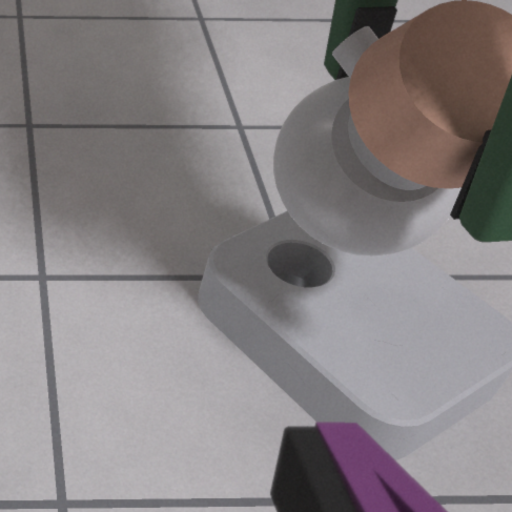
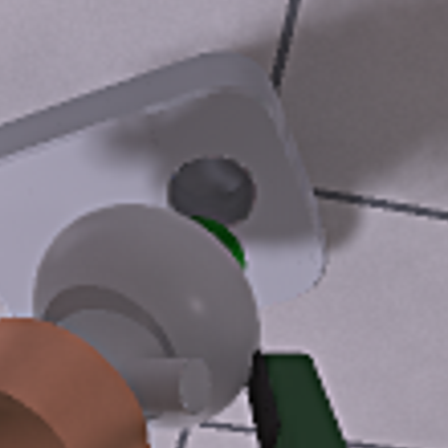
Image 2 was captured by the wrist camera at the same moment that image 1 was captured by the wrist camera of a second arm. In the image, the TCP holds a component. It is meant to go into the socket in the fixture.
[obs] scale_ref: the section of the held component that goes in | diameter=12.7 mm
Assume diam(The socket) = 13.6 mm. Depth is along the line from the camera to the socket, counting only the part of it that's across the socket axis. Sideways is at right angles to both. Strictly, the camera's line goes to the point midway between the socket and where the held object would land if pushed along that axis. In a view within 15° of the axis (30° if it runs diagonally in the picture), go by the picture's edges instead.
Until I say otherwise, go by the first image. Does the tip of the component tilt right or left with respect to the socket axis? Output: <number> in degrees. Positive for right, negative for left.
-14
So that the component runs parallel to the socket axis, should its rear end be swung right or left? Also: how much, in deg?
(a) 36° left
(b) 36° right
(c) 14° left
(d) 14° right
c
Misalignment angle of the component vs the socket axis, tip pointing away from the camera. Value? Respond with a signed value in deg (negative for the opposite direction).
25
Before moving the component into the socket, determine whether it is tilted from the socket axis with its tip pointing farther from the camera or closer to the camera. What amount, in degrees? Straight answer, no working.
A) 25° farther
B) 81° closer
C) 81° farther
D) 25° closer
A
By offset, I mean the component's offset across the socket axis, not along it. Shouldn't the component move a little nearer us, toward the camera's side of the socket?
No
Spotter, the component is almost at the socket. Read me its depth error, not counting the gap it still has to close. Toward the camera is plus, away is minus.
+1.5 mm
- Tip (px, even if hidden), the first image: (323, 204)
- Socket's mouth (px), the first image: (300, 262)
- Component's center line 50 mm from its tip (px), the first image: (468, 76)
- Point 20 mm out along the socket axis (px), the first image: (329, 189)
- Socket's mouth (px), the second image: (211, 194)
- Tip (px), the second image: (207, 254)
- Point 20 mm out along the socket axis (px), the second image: (216, 270)
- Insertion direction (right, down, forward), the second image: [0.11, -0.69, 0.72]
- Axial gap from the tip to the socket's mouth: 17.3 mm
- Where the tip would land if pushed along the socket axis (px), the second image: (204, 189)
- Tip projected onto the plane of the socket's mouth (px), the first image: (298, 267)
